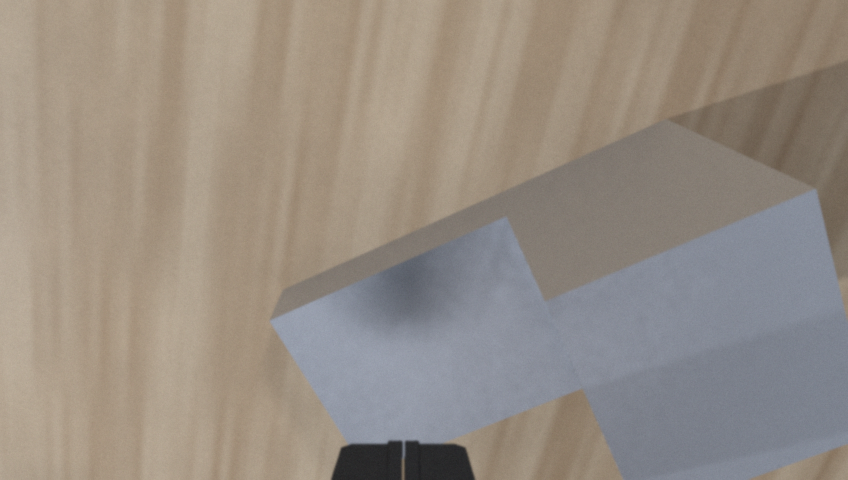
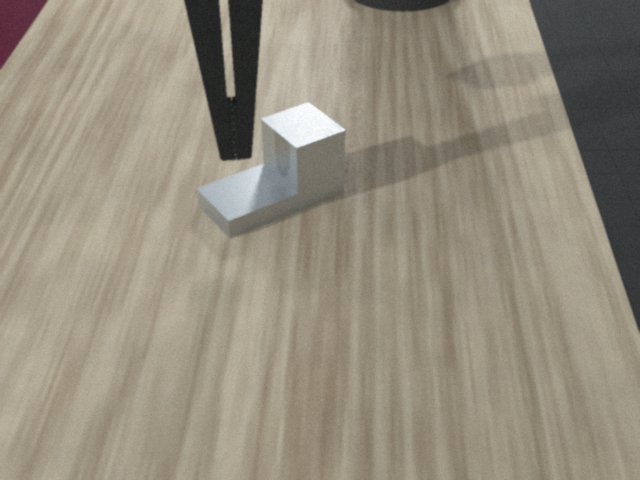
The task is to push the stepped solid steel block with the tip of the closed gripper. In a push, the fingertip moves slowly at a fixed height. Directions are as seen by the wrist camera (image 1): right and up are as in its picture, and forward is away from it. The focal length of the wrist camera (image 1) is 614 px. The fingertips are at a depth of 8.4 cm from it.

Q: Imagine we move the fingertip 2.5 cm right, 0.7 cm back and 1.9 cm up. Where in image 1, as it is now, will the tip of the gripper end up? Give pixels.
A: (598, 333)

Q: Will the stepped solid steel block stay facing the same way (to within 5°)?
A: No.
